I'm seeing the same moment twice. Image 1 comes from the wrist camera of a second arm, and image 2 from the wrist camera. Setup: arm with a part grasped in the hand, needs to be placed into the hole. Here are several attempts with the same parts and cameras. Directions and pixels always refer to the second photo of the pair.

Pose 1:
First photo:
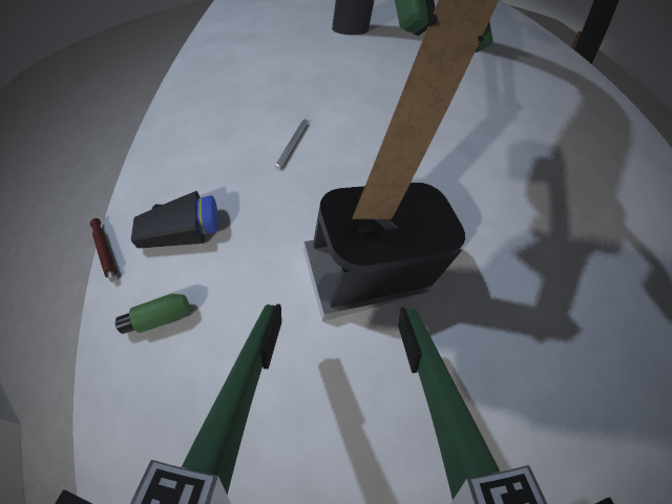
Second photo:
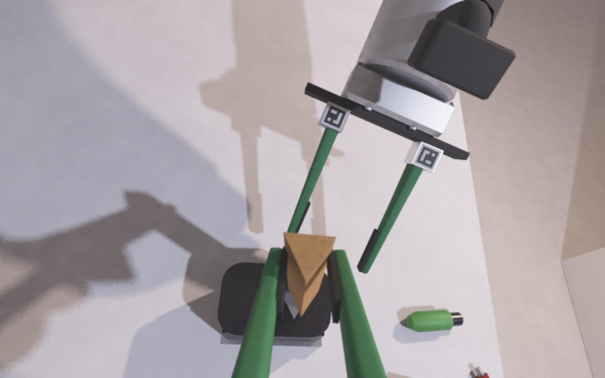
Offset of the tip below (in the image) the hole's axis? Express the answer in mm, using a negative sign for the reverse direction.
1

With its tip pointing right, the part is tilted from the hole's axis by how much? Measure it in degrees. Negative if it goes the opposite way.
5

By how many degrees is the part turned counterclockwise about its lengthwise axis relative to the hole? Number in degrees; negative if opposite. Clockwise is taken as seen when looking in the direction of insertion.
-4

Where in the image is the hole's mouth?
(294, 299)

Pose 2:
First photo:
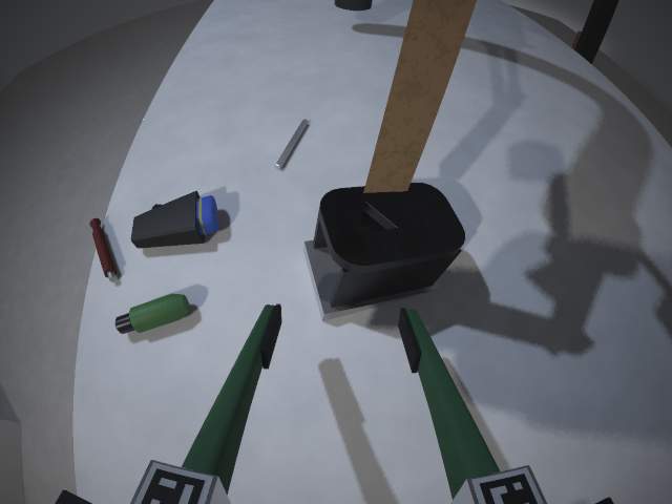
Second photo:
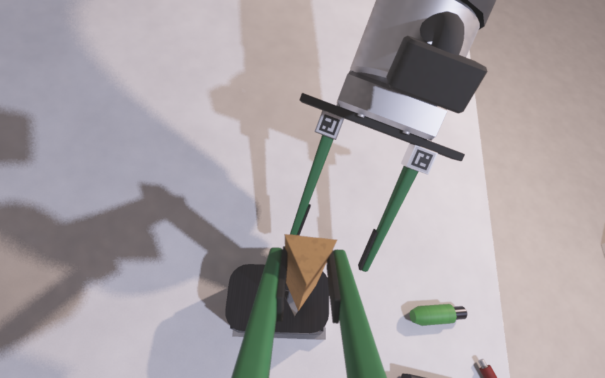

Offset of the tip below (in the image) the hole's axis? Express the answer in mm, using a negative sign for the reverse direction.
1

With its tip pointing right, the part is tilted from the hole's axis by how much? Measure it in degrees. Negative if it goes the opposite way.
-1

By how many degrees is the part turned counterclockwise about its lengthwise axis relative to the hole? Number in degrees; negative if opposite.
-4

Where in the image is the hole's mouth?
(295, 298)

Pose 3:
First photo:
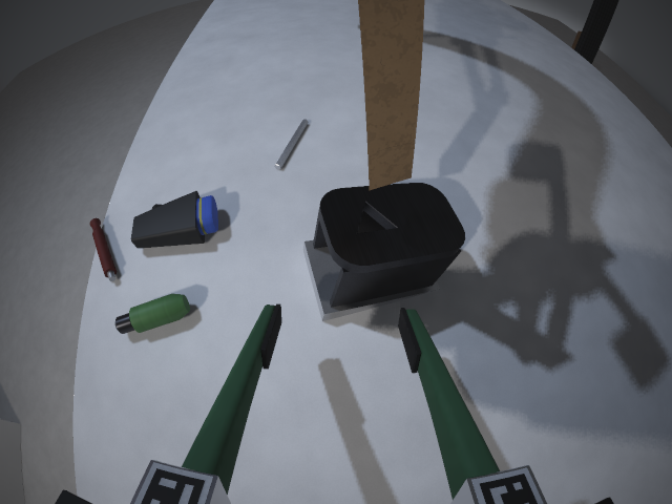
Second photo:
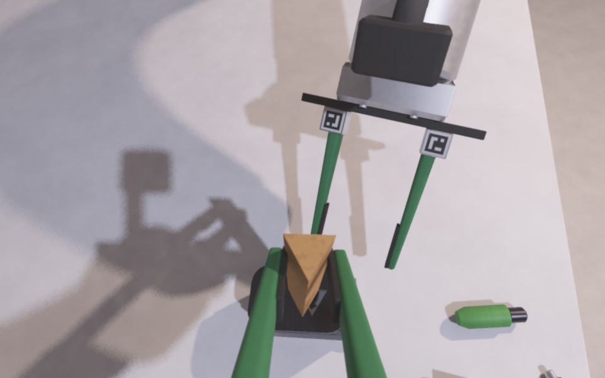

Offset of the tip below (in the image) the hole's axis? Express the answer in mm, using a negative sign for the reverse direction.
5

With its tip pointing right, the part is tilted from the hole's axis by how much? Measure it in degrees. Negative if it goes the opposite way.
-16

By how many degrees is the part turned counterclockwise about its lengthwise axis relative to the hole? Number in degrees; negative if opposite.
2

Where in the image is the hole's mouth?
(313, 297)
